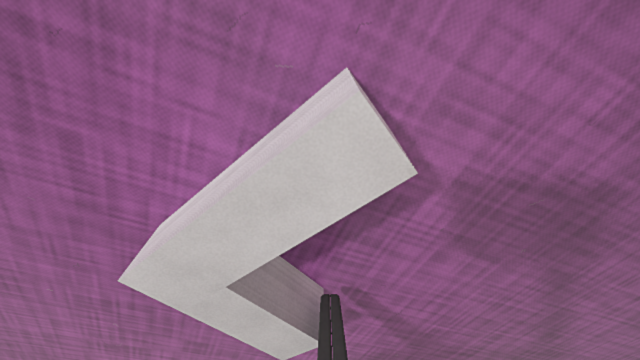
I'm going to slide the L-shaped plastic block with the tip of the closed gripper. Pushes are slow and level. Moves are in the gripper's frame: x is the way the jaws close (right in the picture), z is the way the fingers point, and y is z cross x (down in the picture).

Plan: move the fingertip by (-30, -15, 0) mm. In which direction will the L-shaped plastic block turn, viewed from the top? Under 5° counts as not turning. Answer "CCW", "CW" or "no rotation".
CW

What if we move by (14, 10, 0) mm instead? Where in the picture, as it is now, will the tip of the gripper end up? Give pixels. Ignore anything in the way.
(356, 306)

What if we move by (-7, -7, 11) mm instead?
(315, 270)
